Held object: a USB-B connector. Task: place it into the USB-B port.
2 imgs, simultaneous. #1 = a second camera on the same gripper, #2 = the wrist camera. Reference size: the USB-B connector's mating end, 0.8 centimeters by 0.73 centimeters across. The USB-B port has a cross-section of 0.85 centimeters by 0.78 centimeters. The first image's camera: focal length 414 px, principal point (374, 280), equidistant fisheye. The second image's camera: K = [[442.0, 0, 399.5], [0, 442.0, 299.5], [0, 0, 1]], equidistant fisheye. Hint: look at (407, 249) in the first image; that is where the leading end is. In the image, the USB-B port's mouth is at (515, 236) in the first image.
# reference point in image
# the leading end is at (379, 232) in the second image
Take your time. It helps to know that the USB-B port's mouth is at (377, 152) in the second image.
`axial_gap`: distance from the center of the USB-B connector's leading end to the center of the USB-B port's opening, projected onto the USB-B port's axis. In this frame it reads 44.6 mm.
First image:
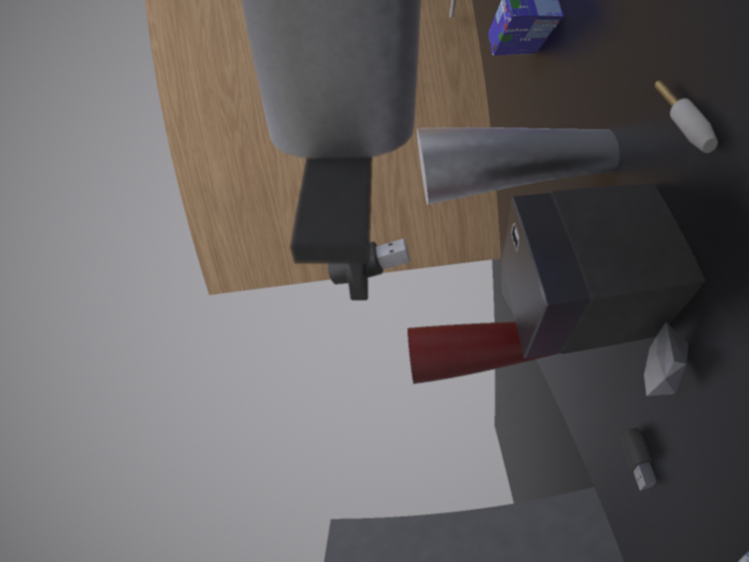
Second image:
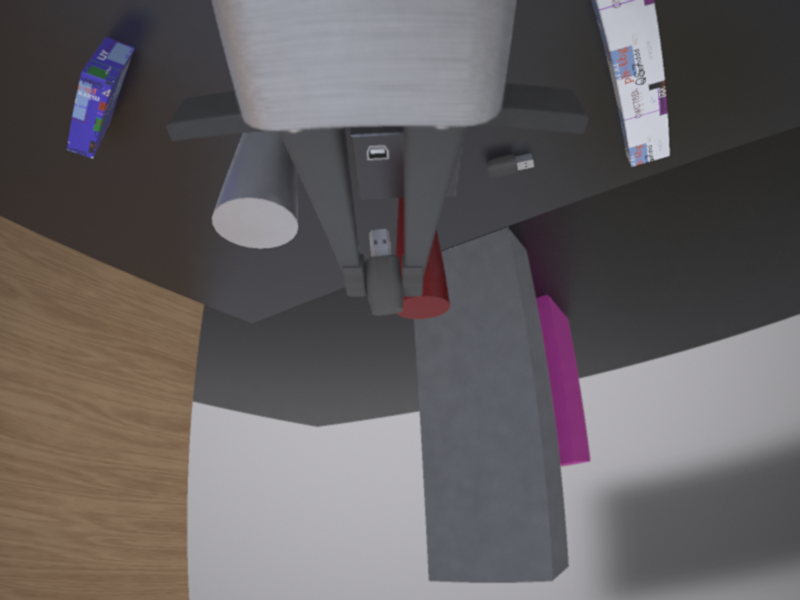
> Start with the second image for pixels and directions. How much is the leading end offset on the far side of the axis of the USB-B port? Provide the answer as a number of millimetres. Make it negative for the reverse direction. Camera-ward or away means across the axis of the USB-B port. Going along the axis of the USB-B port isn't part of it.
0.1

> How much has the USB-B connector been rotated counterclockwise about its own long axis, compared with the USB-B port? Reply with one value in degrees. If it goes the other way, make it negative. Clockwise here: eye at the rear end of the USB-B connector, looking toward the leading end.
0

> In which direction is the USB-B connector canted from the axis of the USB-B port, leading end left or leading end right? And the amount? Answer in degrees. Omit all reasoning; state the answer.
left, 4 degrees

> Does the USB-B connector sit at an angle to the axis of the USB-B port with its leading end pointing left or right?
left

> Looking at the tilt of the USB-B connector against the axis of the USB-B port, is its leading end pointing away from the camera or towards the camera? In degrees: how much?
towards, 9 degrees
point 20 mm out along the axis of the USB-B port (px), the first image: (467, 241)
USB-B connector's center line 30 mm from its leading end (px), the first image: (338, 269)
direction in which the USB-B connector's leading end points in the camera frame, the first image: [0.94, -0.26, -0.21]
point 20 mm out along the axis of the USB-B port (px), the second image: (378, 185)
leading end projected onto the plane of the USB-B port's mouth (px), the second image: (377, 152)
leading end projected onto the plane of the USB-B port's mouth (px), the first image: (515, 236)

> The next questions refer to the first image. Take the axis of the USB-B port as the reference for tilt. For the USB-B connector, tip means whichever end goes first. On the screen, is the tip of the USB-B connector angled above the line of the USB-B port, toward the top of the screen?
Yes

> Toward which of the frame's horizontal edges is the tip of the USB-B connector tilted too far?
Toward the top edge
